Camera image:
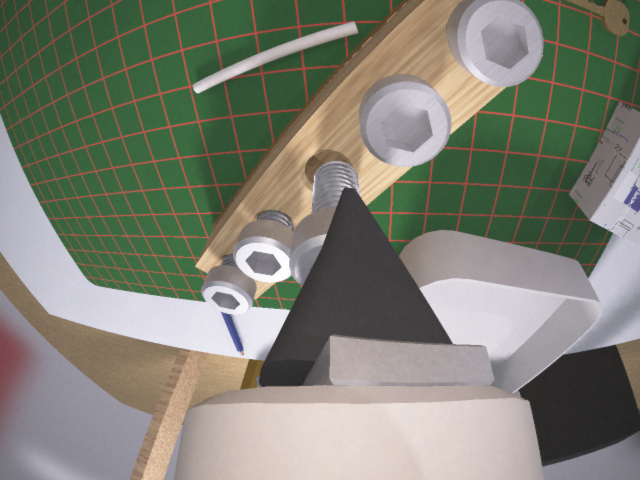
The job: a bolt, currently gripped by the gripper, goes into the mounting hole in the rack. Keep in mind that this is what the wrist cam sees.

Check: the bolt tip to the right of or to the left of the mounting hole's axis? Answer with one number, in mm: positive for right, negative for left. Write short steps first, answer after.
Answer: Tip at (336, 178), mounting hole at (326, 173)
Gap along the axis ≈ 1.8 mm
Pushed straight in, it lands at (336, 176)
Its miss has a component of 9.8 px right
Scale that way ≈ 2.23 px/mm
Offset = 9.8 / 2.23 = 4.4 mm
=> +4.4
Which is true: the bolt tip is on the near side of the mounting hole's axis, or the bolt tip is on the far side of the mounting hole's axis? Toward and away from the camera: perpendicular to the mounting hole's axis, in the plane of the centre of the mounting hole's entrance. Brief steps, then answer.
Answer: Tip at (336, 178), mounting hole at (326, 173)
Gap along the axis ≈ 1.8 mm
Pushed straight in, it lands at (336, 176)
Its miss has a component of 1.7 px to the far side
Scale that way ≈ 1.9 px/mm
Offset = 1.7 / 1.9 = 0.9 mm
=> far side
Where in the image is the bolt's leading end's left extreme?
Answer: (315, 176)
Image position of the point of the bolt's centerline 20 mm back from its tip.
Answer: (336, 206)
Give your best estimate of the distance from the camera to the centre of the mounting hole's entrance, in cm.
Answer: 13.9 cm
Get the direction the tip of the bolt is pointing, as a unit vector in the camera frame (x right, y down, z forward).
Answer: [0.02, -0.70, 0.71]
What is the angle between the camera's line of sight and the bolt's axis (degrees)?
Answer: 33°
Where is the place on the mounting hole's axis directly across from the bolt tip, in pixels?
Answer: (326, 175)
